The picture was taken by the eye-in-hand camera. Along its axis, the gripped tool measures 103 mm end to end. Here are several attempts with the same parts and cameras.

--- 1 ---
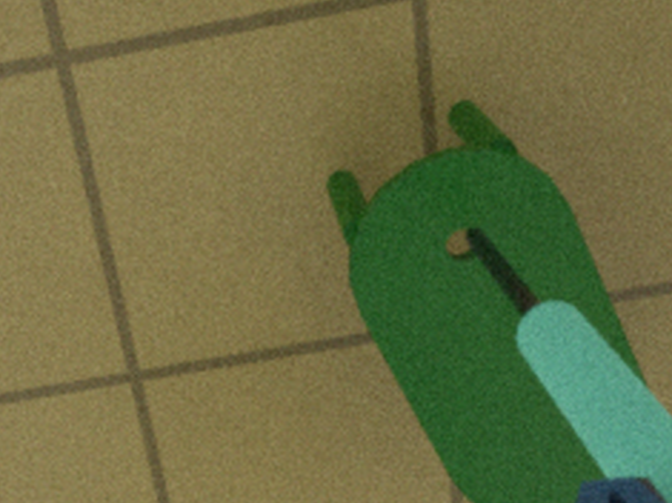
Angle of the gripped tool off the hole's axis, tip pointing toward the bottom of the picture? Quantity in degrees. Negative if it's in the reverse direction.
3

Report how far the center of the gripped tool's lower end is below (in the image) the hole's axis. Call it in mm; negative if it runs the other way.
-3

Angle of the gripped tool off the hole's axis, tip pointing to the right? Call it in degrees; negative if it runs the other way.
0

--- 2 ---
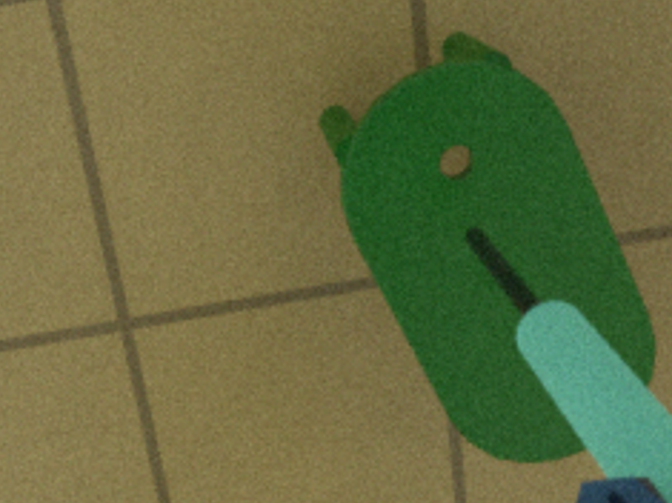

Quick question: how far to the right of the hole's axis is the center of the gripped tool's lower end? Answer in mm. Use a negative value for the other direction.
1

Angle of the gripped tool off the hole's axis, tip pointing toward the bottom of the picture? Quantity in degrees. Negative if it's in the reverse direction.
0

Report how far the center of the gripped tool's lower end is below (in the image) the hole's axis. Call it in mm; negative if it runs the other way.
8

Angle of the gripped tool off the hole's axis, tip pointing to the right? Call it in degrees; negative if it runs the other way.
0

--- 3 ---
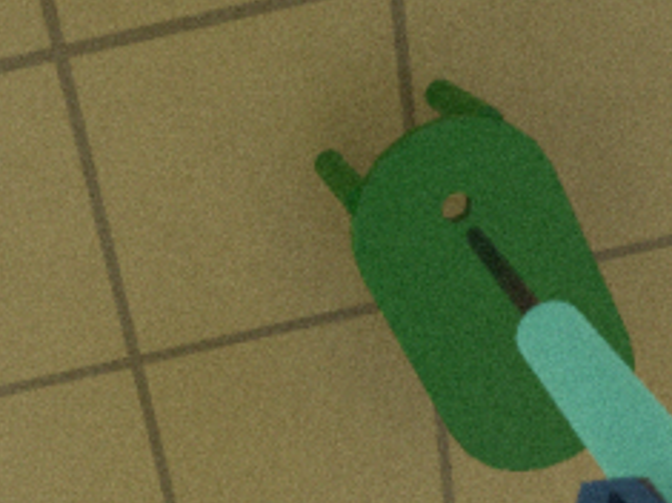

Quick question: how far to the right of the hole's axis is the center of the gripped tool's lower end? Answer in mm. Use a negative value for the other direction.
-4

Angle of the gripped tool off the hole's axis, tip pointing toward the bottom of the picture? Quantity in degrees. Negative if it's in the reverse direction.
1

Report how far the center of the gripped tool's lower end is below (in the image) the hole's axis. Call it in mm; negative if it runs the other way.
-2

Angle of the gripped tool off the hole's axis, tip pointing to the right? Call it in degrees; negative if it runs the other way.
6

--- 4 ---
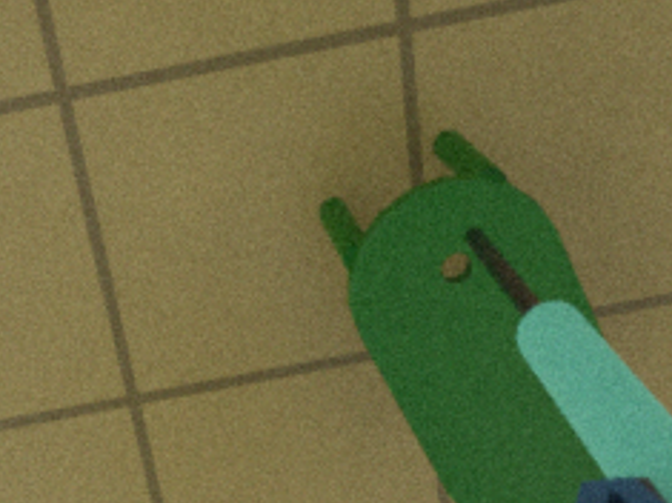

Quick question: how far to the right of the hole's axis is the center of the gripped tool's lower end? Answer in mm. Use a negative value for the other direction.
-2

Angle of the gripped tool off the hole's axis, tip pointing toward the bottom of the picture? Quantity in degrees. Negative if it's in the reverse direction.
2

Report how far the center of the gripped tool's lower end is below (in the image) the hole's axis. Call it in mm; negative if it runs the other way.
-9

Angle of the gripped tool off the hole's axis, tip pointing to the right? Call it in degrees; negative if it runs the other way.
4

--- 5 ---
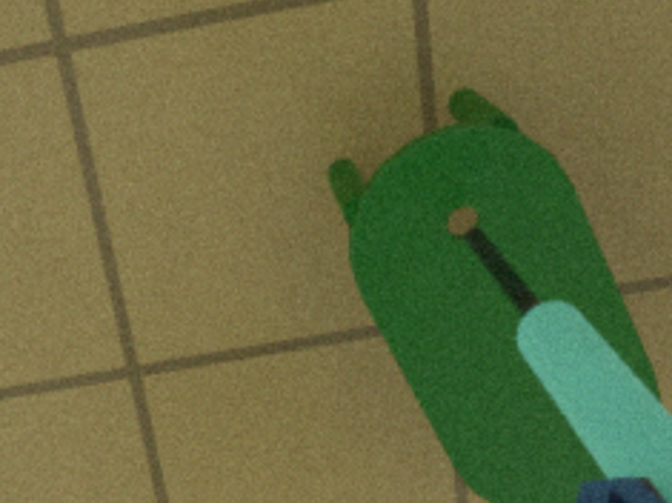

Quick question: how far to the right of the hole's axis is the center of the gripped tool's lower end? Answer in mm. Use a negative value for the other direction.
0

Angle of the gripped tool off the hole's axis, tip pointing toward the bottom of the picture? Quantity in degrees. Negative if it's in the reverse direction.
0

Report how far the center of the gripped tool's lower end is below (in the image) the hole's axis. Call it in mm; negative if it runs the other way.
0

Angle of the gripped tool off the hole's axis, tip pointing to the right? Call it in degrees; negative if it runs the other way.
0

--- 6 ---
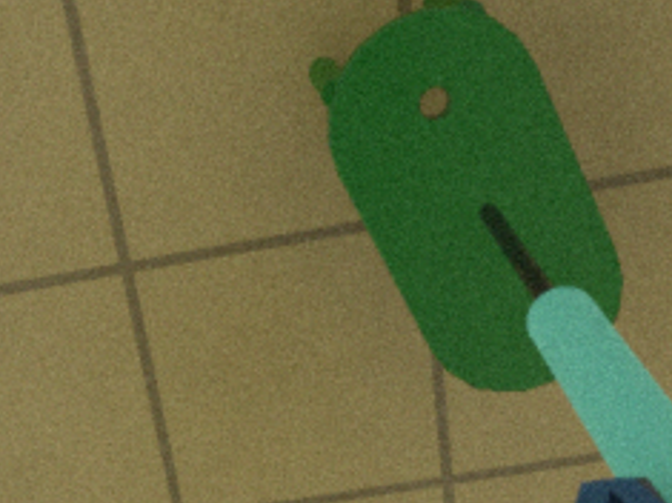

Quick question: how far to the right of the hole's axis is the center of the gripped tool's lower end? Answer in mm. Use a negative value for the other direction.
4

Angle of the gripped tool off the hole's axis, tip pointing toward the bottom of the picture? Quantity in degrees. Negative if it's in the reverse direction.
-2

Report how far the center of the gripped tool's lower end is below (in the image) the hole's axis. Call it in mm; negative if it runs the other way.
10

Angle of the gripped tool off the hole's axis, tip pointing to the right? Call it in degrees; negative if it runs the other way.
1

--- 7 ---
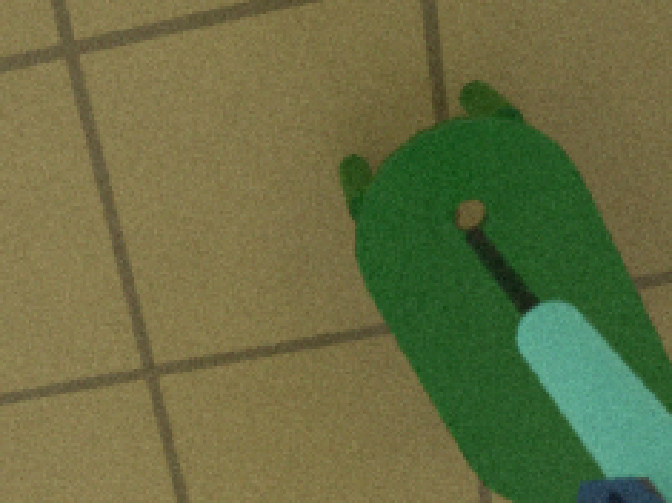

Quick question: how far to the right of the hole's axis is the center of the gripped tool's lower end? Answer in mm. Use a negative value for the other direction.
0

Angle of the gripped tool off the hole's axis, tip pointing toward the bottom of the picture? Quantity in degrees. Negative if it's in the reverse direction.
0

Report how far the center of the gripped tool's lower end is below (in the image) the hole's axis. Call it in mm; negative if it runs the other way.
1

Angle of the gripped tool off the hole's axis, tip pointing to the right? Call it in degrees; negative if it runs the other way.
-3

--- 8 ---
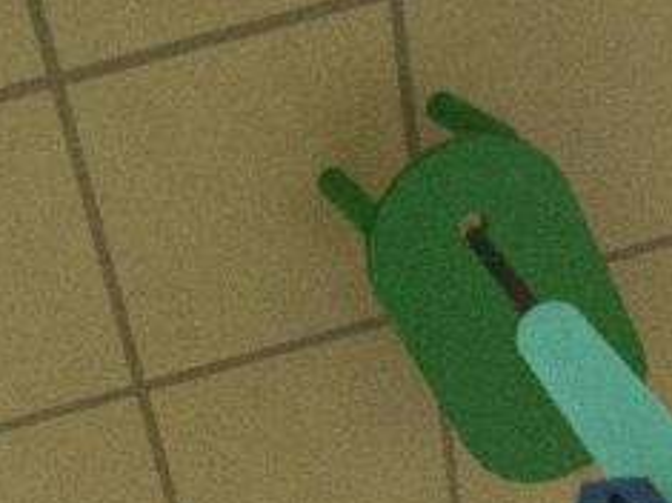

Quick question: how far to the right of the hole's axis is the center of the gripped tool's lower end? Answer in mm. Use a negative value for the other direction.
-6

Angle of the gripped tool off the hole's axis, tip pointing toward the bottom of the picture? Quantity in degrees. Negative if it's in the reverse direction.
2

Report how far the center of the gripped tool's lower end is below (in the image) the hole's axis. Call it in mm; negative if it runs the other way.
-4

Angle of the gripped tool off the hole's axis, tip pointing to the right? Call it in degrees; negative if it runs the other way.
10
